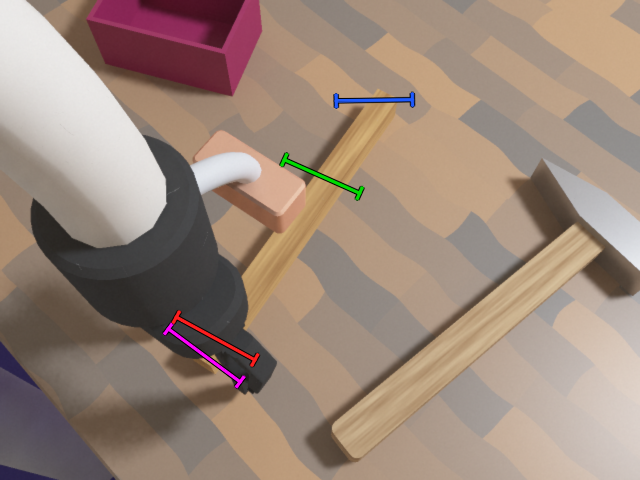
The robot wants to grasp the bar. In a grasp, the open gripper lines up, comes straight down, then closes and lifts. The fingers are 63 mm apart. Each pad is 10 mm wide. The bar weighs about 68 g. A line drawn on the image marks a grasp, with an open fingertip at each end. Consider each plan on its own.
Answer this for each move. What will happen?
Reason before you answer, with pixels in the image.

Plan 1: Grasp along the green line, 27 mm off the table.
Open fingertips: [284, 159] and [359, 193]
Way in: clear.
Between the pads: nothing. They close 2 mm short of it.
Answer: The fingers miss it, and close on air.

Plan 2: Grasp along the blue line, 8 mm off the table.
Open fingertips: [336, 100] and [412, 99]
Way in: clear.
The fingers overlap it by 16 mm from their tips.
They only catch its edge, so the first finger pushes it aside.
Answer: A finger catches its edge, and pushes it aside.
